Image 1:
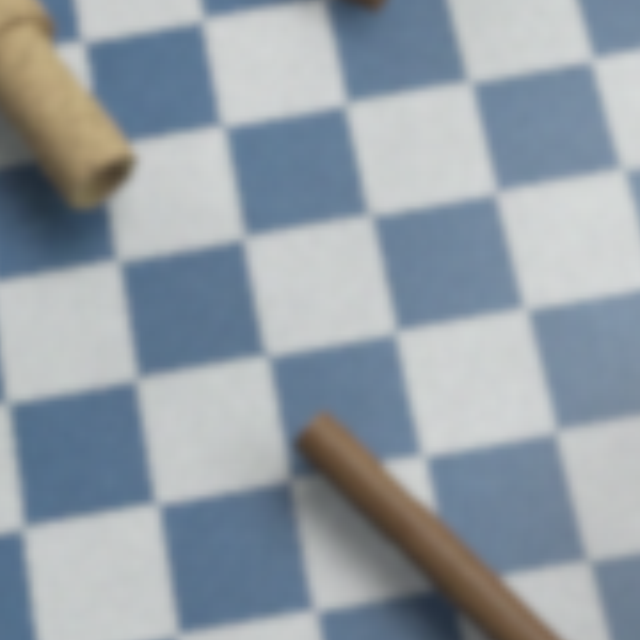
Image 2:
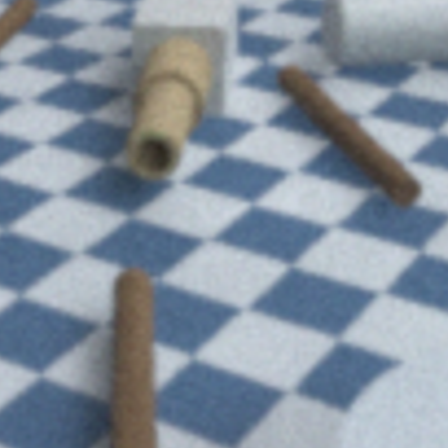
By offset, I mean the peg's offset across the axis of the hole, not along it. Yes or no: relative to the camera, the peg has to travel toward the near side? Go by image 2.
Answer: Yes
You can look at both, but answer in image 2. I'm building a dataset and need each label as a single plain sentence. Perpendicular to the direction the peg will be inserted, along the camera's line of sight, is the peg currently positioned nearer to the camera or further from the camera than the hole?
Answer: It is positioned further from the camera.
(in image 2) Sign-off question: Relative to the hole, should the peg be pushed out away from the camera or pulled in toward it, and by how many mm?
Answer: In toward the camera, 2.5 mm
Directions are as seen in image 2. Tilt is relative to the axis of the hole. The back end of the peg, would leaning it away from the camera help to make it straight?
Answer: Yes
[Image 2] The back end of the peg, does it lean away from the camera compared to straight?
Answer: No
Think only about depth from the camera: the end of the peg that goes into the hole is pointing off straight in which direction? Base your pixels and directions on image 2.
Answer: Away from the camera
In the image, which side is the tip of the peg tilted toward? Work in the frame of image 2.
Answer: Left
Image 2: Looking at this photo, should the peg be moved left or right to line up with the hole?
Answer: It should be moved left.
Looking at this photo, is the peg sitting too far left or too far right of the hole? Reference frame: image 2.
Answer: It's sitting too far right.
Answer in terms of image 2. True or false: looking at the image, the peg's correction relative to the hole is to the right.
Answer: False
